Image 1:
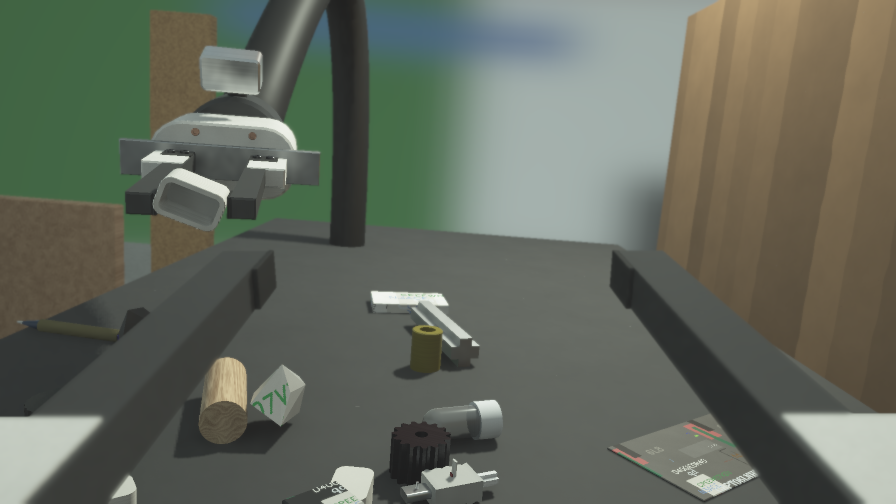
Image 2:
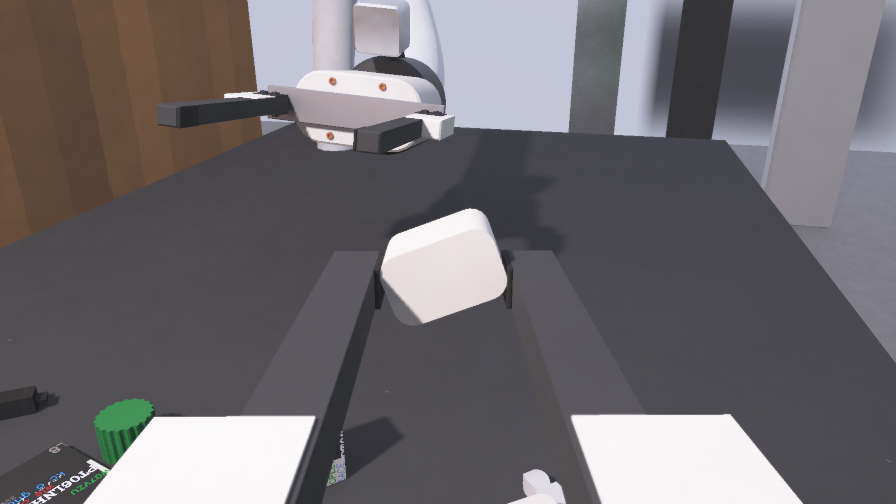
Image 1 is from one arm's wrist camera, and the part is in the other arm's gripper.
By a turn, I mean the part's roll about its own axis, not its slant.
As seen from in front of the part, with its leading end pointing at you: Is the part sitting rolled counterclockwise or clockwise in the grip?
clockwise
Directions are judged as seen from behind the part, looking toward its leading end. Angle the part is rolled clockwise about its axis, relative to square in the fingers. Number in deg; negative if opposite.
-20
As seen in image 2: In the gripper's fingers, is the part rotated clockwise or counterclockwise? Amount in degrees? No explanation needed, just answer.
counterclockwise, 20 degrees
